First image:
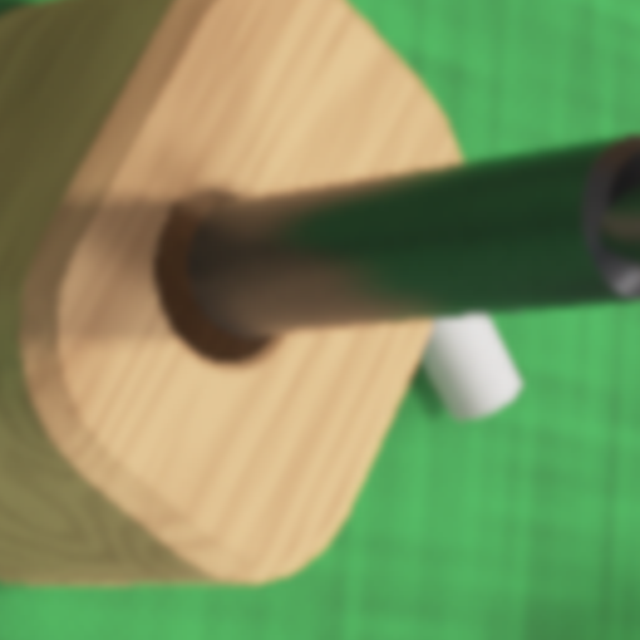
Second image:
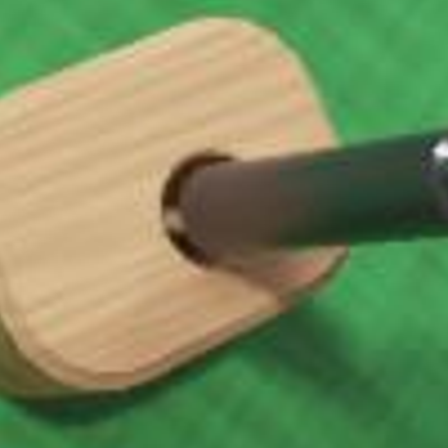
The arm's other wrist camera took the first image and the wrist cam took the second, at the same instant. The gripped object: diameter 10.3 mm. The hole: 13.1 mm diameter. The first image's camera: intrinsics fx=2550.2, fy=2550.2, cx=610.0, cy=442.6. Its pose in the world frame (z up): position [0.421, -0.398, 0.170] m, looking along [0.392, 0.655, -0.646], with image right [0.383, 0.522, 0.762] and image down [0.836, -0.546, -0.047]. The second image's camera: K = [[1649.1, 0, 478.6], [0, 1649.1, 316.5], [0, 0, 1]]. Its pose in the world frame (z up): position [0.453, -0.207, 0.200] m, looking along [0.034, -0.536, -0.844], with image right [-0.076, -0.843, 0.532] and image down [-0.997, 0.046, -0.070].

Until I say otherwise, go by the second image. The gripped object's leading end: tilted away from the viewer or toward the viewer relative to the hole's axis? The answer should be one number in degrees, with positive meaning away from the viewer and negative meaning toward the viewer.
-7

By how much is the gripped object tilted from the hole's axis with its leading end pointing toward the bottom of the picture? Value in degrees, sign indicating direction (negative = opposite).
-6

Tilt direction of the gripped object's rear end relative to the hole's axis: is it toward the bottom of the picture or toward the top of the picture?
Down

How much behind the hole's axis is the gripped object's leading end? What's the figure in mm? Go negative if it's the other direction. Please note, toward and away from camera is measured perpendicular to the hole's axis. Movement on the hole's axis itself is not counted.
-0.8
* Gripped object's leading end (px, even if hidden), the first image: [240, 268]
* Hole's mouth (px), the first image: [227, 275]
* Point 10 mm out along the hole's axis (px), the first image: [321, 263]
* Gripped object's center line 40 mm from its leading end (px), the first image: [592, 224]
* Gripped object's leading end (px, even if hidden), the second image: [214, 211]
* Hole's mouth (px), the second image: [217, 211]
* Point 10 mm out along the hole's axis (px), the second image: [254, 199]
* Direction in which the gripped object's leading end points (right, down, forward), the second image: [-0.65, 0.02, 0.76]
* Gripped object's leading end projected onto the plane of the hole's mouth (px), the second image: [211, 212]
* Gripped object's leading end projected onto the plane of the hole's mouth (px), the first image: [233, 269]
